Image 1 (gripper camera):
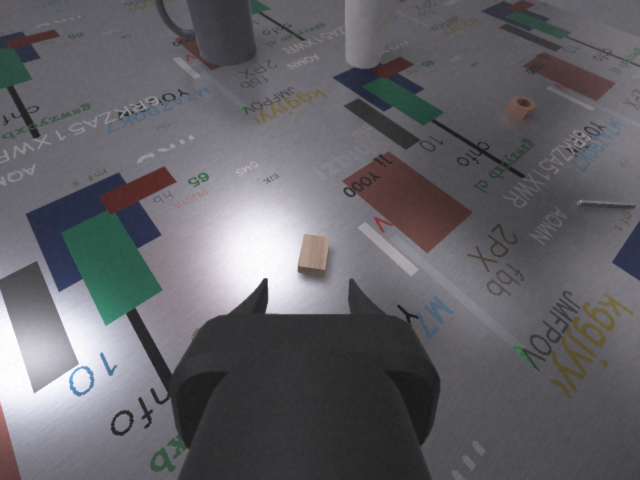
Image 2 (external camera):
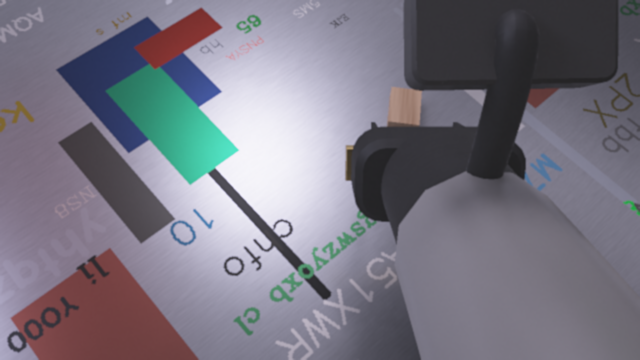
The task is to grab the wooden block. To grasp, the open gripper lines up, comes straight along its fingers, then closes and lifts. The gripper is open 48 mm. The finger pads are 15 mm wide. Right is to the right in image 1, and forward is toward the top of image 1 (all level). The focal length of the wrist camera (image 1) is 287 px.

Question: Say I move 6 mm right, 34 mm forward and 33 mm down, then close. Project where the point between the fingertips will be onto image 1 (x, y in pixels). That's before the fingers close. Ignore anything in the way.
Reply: [317, 264]

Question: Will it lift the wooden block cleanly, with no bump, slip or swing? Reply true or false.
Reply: false

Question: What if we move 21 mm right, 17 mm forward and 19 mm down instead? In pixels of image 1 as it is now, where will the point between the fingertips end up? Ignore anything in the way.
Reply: [339, 277]

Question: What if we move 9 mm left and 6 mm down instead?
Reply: [294, 292]

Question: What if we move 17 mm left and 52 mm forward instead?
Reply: [285, 218]

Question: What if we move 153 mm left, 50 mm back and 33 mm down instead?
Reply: [45, 387]

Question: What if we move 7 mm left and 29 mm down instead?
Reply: [298, 305]

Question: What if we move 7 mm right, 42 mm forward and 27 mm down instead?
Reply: [319, 251]

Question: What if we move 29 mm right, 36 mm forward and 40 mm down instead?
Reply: [346, 266]
